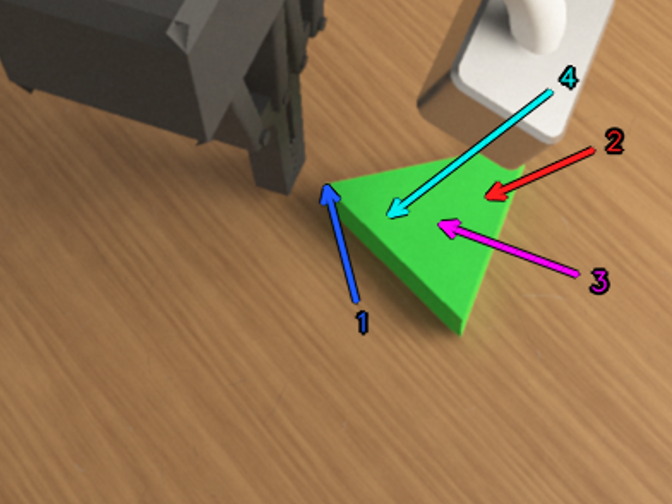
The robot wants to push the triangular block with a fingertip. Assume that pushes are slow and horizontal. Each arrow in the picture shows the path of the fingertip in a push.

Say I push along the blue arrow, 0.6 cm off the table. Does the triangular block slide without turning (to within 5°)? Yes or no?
No
